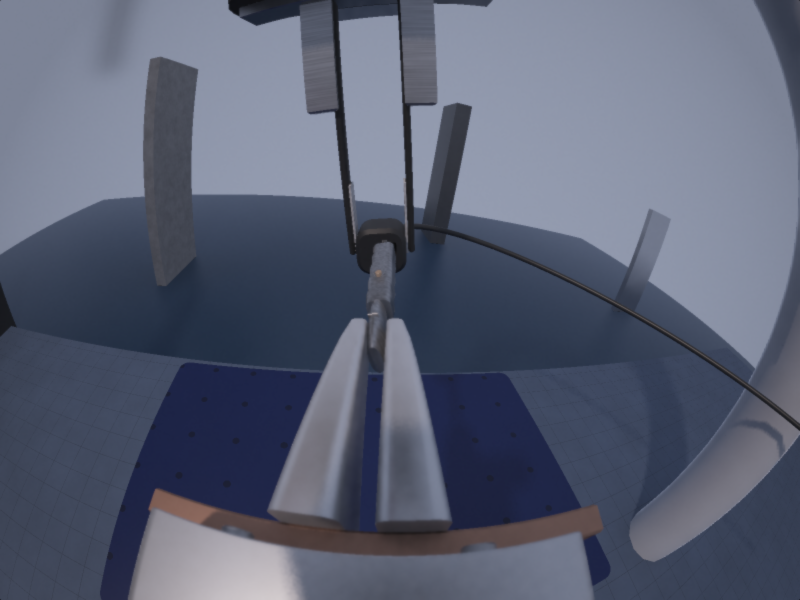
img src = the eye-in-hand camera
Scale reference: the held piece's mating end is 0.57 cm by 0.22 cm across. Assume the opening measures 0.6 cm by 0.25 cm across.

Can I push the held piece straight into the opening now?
No. Swing the held piece's tail end 6 deg toward the camera, pivoting on its tip. Roll it 7 deg clockwise, as seen from its tail end. Shift the held piece 3.7 mm right and 2.4 mm away from the camera. Then slide it straight in.
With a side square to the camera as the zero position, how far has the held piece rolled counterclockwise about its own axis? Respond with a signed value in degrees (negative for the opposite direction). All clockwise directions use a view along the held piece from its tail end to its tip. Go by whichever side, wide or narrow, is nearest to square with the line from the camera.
16
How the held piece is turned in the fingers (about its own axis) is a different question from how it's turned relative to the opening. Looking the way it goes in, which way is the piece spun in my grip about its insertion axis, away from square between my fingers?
Counterclockwise
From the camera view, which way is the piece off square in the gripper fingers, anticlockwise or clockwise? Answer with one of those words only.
anticlockwise
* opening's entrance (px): [393, 248]
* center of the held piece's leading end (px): [385, 245]
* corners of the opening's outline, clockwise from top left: [390, 242], [396, 242], [396, 254], [391, 254]
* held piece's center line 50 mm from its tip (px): [379, 317]
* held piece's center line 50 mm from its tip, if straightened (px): [379, 303]
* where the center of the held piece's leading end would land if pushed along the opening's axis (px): [385, 243]
